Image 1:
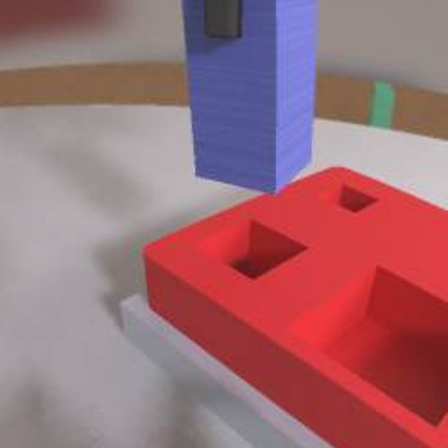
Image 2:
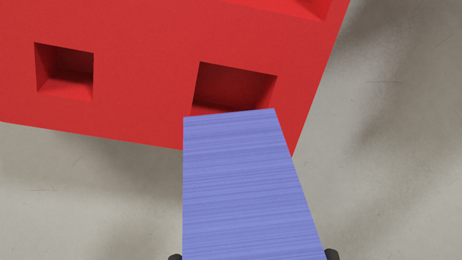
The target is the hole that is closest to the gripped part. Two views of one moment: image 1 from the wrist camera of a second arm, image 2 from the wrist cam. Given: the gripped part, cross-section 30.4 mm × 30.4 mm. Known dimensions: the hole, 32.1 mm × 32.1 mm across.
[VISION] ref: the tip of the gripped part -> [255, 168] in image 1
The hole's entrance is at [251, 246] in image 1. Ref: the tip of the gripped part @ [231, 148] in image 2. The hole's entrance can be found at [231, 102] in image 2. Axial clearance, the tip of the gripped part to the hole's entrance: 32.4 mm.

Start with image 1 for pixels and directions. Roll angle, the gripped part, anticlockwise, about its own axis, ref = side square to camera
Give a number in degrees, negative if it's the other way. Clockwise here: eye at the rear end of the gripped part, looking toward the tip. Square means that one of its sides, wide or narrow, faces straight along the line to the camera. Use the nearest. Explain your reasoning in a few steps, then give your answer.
Across its tip, its midline runs from [218, 160] to [294, 177]
Square to the camera, that would run from [212, 168] to [298, 168]
So it's rolled about 28° clockwise
Answer: -28

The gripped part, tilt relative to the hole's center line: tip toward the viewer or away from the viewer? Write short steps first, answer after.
If it were straight, the gripped part would be seen about 68° from end-on
It's seen about 64° from end-on
Its rear end leans 68 - 64 = 4° toward the viewer, so its tip points away from the viewer
Answer: away

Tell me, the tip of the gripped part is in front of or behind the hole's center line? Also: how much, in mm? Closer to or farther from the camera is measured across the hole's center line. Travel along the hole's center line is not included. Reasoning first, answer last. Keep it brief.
Image 1: tip at [255, 168], hole at [251, 246]
Image 2: tip at [231, 148], hole at [231, 102]
Let g be the gap along the axis, d the offset away from image 1's camera, and s the offset to the right in image 1
s ≈ 0.1 mm
In image 1 it looks 27.9 mm out along the axis: 0.85 g + 0.52 d = 27.9
In image 2 it looks -0.4 mm across the axis (right is positive): -0.88 d - 0.47 s = -0.4
Solving: g = 32.6 mm, d = 0.4 mm
Answer: behind, 0.4 mm

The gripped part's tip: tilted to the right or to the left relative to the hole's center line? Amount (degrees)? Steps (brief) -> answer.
Tip at [255, 168]
50 mm back along its center line: [252, 28]
If it were straight, that would be at [260, 27]
The difference has a component of 7.8 px to the left
At about 3.21 px/mm, that's 7.8 / 3.21 = 2.4 mm
Its rear end leans asin(2.4 / 50) = 3° that way, so its tip points to the right
Answer: right, 3 deg

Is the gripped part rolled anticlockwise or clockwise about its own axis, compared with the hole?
anticlockwise
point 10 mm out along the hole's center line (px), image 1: [252, 223]
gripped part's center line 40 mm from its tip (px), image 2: [245, 236]
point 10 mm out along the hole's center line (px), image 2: [231, 115]
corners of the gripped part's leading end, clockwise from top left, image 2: [183, 116], [273, 107], [273, 176], [193, 184]
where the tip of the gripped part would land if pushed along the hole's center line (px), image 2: [230, 103]
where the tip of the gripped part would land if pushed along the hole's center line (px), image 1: [251, 245]
